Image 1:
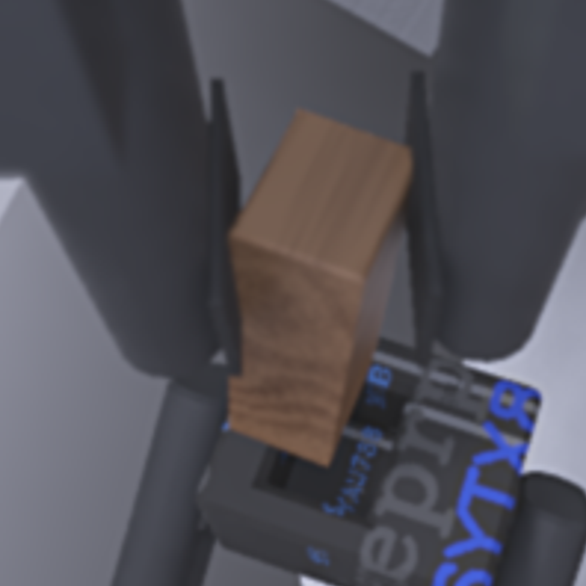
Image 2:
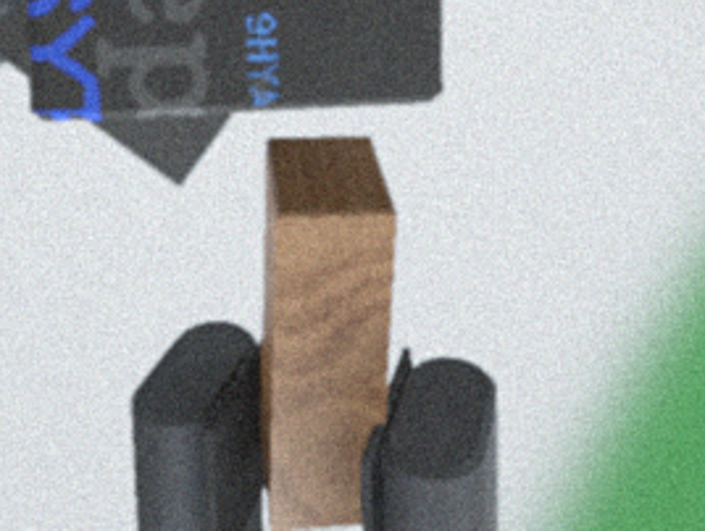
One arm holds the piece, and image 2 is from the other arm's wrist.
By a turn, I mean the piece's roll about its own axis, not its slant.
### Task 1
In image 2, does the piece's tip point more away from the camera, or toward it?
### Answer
Toward
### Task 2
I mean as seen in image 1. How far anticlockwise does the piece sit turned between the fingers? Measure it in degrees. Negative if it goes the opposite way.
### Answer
-23
